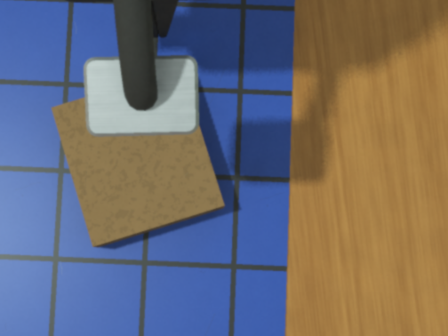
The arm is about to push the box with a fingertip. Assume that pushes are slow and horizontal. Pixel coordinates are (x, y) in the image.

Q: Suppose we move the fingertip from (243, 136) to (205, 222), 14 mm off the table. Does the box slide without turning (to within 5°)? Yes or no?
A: No

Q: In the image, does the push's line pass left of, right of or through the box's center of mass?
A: Right of it
